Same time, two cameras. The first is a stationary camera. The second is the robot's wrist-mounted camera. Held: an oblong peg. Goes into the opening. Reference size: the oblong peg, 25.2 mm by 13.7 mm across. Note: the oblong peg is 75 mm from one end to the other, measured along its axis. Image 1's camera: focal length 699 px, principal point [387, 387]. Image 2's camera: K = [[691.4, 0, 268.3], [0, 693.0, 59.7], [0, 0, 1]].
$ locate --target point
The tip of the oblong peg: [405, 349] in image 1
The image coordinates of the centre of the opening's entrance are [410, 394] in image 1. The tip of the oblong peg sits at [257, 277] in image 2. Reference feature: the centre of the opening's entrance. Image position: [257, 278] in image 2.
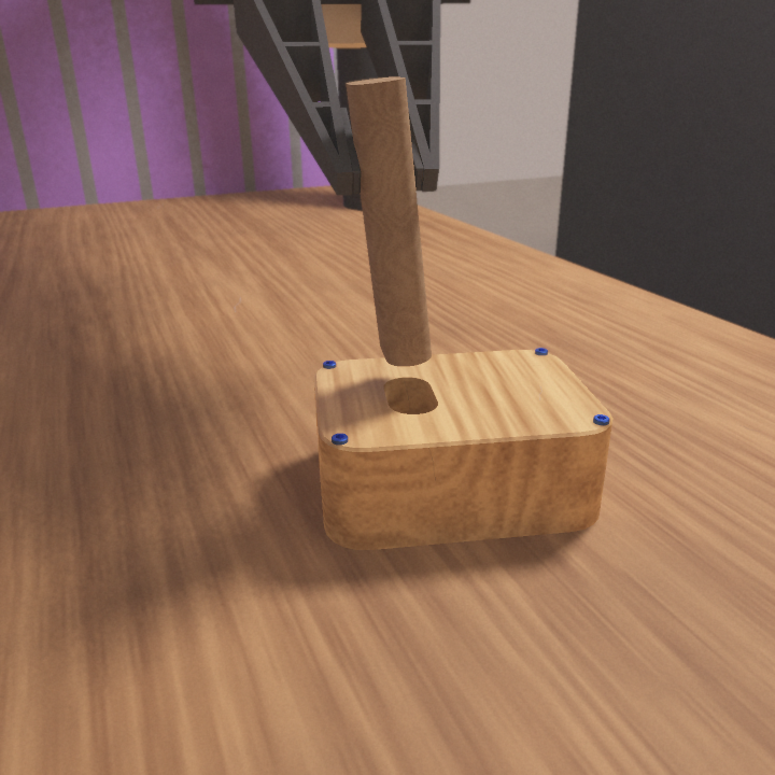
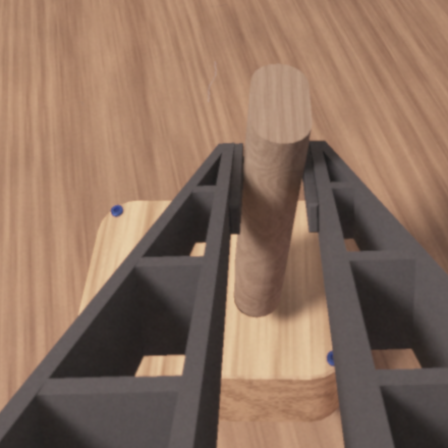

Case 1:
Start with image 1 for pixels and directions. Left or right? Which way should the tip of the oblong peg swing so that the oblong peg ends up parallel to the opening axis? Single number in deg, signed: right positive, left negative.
-6
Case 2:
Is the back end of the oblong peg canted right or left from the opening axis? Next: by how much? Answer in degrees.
left, 6°
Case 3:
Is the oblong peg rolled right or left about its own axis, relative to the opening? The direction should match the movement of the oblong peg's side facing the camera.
right
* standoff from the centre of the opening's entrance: 12.1 mm
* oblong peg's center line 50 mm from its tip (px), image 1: [386, 181]
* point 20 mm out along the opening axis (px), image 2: [255, 243]
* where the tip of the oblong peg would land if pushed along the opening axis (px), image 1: [405, 385]
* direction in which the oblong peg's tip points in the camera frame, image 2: [-0.08, 0.74, 0.67]
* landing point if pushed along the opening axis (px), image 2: [258, 297]
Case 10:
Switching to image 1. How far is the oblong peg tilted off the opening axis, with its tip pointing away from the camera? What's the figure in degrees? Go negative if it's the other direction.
1
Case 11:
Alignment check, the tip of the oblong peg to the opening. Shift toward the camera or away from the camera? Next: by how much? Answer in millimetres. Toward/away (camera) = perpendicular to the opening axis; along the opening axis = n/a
toward, 6.4 mm
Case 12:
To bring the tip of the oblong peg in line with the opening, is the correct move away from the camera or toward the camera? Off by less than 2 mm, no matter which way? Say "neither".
toward
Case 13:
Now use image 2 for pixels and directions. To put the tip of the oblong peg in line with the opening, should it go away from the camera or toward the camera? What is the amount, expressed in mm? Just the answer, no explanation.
away, 6.6 mm
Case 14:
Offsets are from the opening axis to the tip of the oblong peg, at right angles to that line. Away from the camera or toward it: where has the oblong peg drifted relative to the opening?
Toward it
